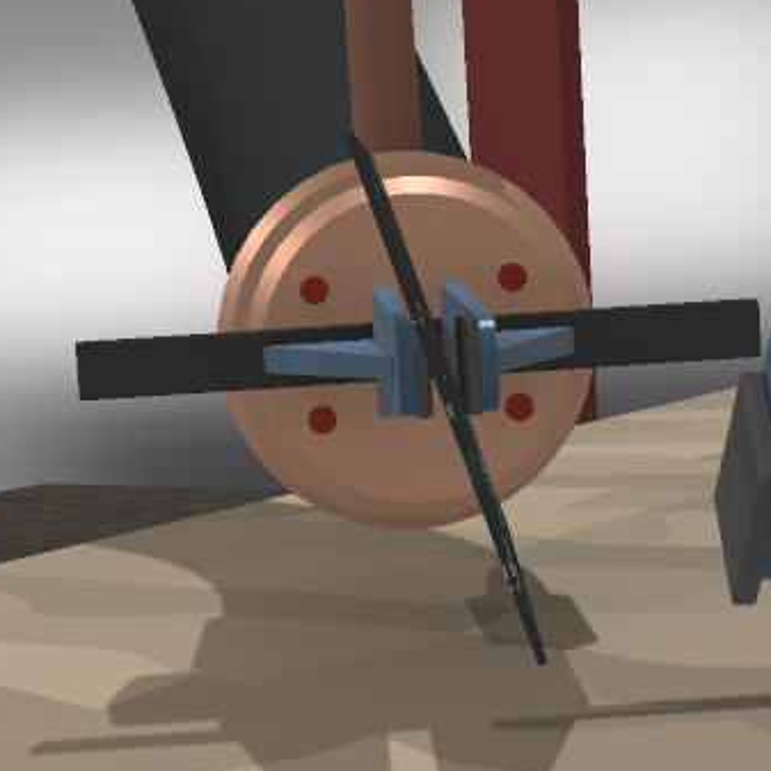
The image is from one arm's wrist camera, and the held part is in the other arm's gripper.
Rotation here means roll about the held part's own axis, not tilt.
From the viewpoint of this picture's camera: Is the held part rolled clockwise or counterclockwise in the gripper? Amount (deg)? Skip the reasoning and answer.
counterclockwise, 17°
